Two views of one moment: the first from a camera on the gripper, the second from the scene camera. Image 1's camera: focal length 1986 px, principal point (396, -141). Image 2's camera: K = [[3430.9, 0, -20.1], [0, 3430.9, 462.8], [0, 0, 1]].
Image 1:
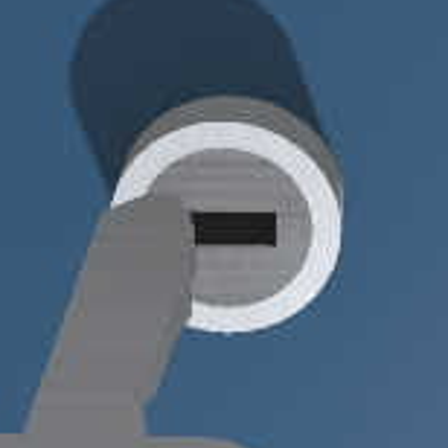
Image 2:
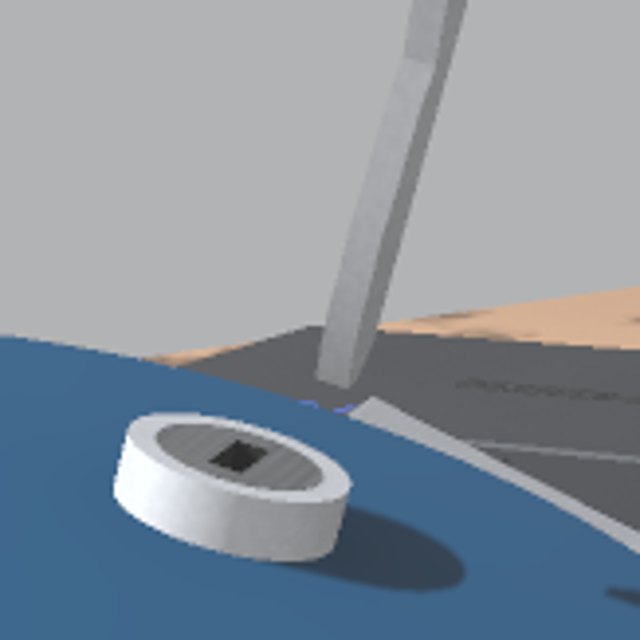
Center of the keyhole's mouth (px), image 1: (225, 228)
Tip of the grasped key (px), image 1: (160, 211)
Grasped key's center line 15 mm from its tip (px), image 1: (132, 310)
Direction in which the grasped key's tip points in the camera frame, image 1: [0.02, -0.28, 0.96]
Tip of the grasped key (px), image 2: (335, 380)
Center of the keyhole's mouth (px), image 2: (239, 456)
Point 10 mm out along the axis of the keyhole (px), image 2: (270, 340)
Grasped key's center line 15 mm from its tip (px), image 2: (384, 203)
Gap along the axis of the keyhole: 7.3 mm
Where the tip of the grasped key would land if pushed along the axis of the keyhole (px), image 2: (312, 465)
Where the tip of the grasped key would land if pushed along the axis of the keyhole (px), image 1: (173, 169)
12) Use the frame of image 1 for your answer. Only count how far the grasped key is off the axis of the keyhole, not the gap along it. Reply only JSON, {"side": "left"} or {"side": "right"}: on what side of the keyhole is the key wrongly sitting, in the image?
{"side": "left"}
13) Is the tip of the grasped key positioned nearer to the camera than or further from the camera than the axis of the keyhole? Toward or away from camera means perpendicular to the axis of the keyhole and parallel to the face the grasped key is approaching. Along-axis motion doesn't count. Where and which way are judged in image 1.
Nearer
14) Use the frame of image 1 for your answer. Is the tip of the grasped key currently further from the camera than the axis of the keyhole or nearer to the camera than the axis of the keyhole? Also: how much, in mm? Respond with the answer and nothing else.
Nearer, 3.9 mm
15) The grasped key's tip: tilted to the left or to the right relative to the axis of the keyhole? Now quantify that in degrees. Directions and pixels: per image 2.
0.0°
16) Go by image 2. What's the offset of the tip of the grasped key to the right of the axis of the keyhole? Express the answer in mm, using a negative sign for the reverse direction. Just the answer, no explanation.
5.8
